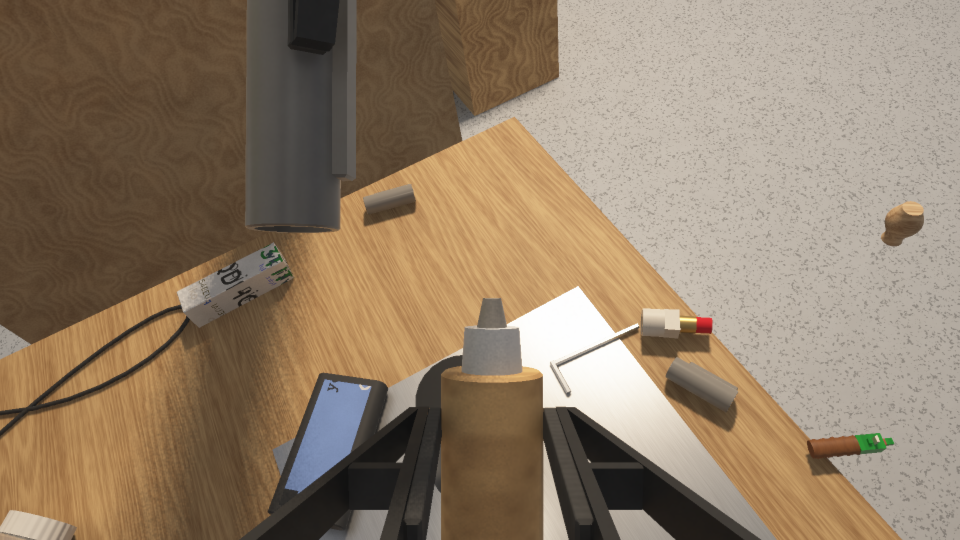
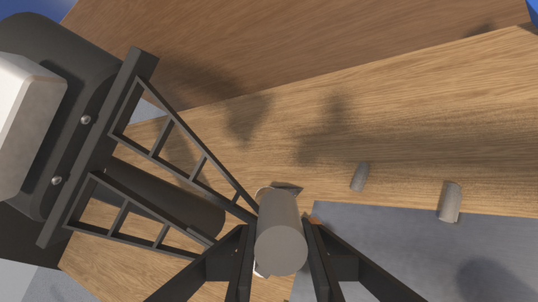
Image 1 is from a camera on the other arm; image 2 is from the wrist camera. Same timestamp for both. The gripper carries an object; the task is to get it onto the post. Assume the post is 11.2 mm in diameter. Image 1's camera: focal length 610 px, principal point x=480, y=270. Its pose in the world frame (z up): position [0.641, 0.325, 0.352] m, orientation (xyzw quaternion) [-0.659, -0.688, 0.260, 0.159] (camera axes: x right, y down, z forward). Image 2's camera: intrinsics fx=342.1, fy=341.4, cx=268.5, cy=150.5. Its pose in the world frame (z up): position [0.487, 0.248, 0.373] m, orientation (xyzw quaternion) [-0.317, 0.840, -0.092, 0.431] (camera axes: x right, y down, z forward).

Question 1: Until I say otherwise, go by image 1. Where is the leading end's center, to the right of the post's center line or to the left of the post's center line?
left

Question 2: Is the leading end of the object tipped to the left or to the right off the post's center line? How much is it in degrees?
0°

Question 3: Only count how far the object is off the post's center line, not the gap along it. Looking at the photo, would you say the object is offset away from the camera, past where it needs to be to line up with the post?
No

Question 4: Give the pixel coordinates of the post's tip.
x=492, y=298

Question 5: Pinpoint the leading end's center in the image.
x=293, y=229

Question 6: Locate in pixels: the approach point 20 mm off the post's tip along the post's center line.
x=491, y=189

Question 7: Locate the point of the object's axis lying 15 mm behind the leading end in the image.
x=294, y=139

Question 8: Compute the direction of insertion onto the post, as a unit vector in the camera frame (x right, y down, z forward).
[0.00, 1.00, -0.02]

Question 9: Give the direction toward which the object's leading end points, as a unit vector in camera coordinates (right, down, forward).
[0.00, 1.00, -0.02]

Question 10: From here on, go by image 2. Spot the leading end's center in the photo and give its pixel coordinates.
x=278, y=206

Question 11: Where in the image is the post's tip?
x=262, y=272

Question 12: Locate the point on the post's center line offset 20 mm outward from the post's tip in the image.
x=261, y=298

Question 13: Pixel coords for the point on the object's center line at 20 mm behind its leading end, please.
x=279, y=224

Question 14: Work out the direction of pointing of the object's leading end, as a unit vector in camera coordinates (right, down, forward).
[0.01, -0.14, 0.99]

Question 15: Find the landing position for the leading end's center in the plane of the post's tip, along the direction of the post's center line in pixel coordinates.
x=277, y=198

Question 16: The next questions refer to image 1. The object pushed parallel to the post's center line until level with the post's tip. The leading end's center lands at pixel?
x=293, y=299
